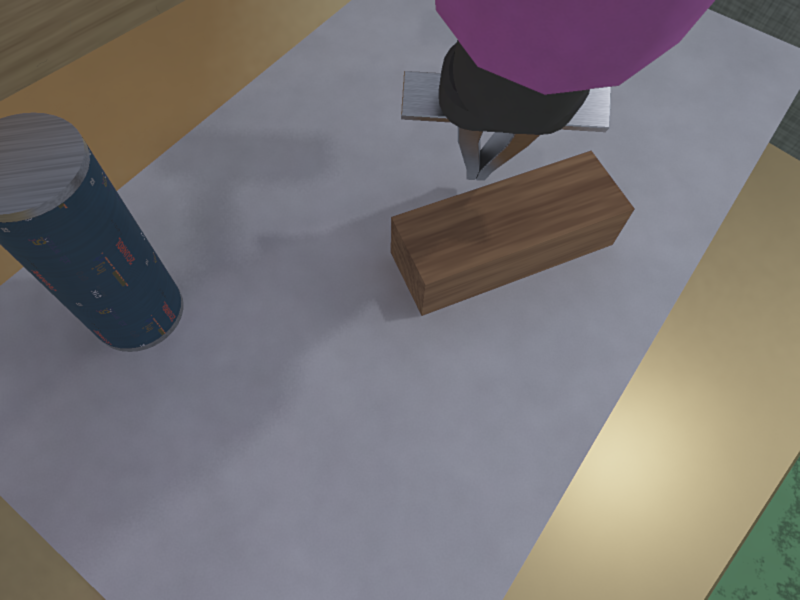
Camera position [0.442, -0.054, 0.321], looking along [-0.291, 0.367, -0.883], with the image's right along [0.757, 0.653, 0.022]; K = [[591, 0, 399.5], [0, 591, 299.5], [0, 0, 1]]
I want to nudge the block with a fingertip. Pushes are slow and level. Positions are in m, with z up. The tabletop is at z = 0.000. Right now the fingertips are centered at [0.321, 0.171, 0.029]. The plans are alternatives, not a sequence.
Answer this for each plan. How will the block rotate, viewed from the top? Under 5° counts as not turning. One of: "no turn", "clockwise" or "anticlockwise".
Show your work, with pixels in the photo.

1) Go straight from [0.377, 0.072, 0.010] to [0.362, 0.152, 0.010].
Center of mass: [508, 231]
Path: [445, 341] to [504, 240]
The line of the push goes through the center of mass.
The fingertip meets that side 53° from head-on, so it slides along it, and the force ends up left of the center of mass.
That turns it clockwise.
Answer: clockwise

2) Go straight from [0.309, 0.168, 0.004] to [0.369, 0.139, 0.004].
Center of mass: [508, 231]
Path: [454, 186] to [500, 265]
Looking along the push, its line passes 0.009 m right of the center of mass.
Pushing on the right turns it counterclockwise.
Answer: anticlockwise
